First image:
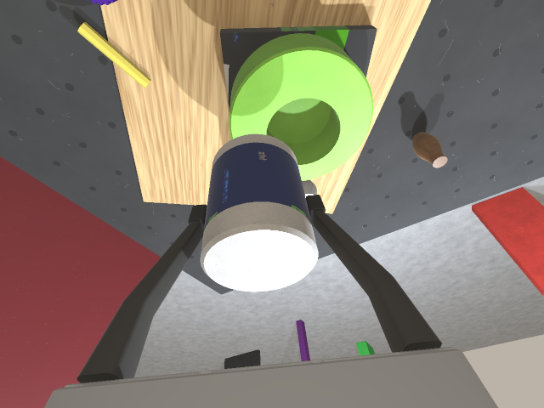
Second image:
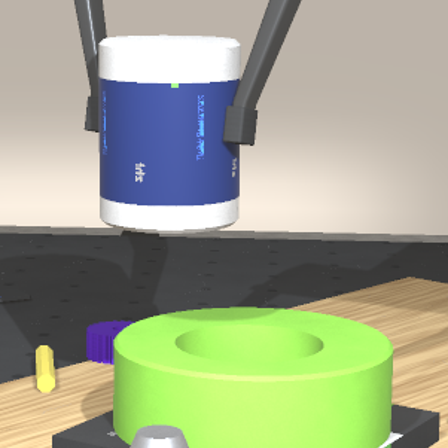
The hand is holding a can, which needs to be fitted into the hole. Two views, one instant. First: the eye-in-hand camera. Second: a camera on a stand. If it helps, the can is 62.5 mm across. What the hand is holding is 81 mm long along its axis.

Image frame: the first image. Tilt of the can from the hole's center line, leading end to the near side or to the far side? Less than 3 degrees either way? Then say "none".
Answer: none
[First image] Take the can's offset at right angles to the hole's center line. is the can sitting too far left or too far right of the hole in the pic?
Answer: too far left
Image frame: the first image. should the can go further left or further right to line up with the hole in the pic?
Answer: further right
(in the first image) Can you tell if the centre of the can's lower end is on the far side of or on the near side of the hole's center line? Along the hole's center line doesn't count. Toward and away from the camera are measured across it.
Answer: near side
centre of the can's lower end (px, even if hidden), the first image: (255, 170)
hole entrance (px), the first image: (303, 134)
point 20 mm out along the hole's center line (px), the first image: (307, 147)
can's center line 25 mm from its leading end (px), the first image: (256, 193)
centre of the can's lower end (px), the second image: (169, 221)
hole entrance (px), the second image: (249, 342)
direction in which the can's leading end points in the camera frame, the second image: [-0.01, 0.99, 0.17]
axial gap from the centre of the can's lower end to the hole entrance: 0.0494 m
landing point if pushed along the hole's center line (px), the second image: (168, 328)
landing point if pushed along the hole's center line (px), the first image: (253, 135)
